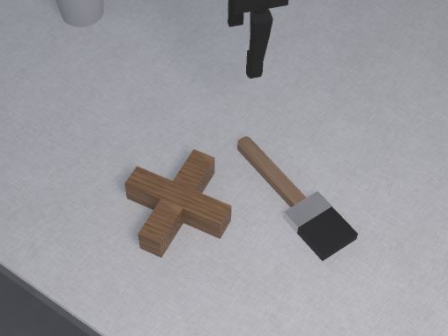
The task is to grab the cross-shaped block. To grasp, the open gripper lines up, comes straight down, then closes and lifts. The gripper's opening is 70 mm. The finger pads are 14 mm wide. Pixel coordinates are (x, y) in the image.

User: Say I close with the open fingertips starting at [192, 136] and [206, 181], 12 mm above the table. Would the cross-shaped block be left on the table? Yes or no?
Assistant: Yes
